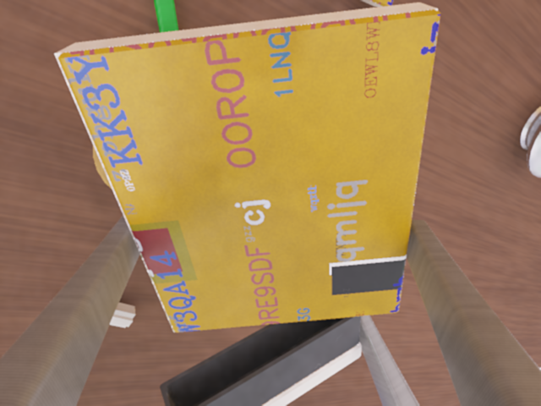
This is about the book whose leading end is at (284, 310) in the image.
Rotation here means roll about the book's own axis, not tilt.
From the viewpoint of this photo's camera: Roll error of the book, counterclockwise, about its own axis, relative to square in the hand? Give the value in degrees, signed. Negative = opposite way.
2
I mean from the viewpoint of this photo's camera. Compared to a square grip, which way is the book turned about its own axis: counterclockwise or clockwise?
counterclockwise
